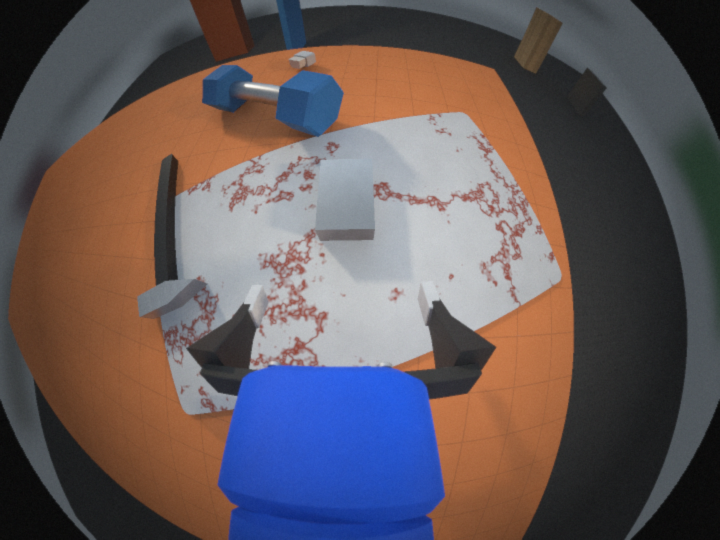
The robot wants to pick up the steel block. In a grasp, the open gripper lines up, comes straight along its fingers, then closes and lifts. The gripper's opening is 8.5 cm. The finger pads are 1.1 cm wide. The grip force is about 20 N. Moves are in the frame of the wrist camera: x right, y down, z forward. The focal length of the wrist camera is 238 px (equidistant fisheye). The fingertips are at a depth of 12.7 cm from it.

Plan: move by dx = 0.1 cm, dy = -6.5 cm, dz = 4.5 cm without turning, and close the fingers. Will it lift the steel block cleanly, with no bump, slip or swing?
Yes.
